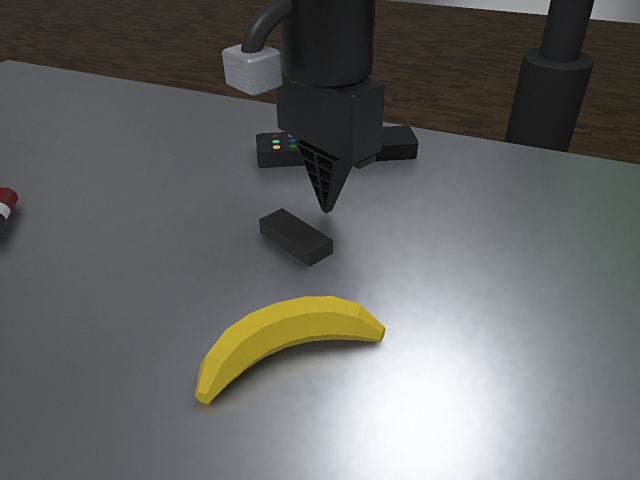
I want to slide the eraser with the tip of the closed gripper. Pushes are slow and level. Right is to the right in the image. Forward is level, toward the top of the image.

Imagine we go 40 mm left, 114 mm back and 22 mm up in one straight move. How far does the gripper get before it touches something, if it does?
About 34 mm
